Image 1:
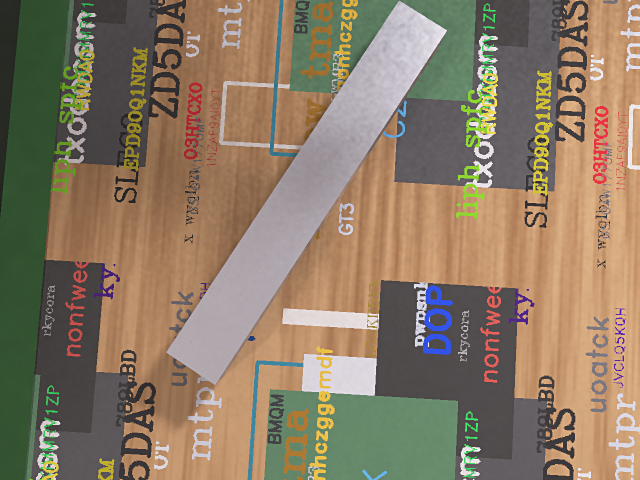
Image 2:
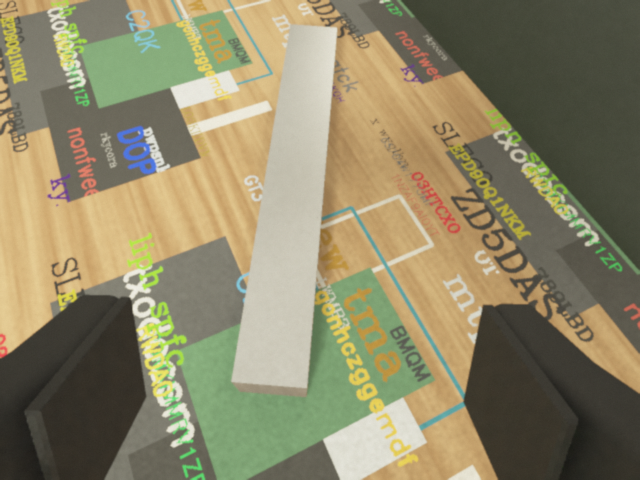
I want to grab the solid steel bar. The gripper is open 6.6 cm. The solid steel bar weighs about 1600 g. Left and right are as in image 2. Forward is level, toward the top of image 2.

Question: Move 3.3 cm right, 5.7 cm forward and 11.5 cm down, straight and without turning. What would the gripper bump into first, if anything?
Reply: The solid steel bar
